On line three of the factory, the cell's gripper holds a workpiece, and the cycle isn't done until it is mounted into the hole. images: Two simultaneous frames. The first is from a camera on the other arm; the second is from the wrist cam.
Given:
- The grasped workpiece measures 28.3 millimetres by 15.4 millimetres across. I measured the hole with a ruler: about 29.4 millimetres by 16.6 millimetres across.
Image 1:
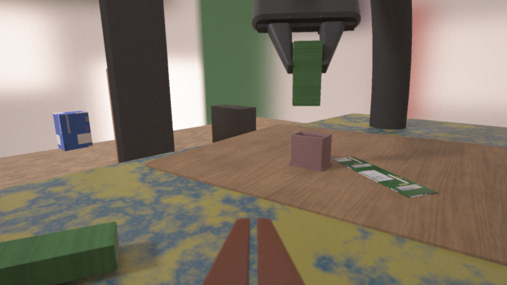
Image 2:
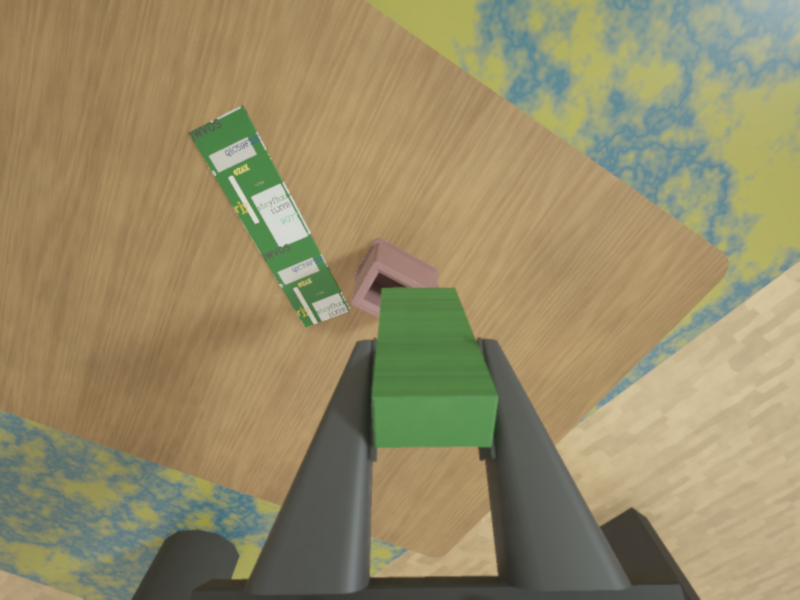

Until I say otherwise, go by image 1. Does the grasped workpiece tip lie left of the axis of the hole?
yes

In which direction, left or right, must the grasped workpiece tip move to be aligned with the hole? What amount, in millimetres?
7.1 mm right

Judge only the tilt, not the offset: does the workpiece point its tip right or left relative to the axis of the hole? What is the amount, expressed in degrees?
0°

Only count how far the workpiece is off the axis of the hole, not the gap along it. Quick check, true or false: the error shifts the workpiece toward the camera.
True

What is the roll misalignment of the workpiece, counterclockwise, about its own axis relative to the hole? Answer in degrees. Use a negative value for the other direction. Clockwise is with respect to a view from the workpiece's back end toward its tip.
30

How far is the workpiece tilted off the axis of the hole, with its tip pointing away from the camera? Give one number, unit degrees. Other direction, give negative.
0
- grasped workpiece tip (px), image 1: [305, 105]
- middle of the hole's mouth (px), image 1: [311, 134]
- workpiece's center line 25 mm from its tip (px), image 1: [306, 81]
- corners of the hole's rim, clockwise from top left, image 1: [296, 134], [302, 131], [326, 134], [320, 137]
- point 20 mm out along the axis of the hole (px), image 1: [312, 116]
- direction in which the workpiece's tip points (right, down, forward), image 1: [0.01, 0.97, 0.23]
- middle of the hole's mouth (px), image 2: [396, 300]
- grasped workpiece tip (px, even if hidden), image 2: [418, 305]
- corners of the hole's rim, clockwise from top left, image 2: [378, 273], [430, 300], [413, 326], [362, 300]
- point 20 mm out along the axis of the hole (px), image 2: [396, 319]
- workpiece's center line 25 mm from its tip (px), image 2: [422, 337]
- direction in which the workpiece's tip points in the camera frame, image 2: [-0.01, -0.42, 0.91]
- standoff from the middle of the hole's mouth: 34.5 mm
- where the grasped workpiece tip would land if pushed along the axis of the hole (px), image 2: [414, 274]
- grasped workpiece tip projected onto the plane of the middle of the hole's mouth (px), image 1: [304, 137]
